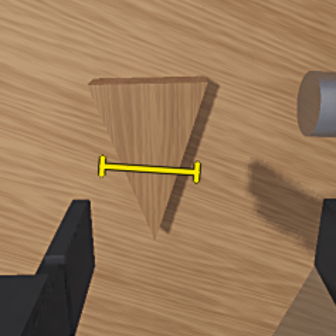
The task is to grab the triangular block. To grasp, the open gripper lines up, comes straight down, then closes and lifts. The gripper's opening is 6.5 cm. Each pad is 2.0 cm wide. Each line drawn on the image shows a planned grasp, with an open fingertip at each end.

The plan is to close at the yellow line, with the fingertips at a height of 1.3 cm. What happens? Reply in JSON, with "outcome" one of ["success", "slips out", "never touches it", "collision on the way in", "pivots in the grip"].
{"outcome": "success"}
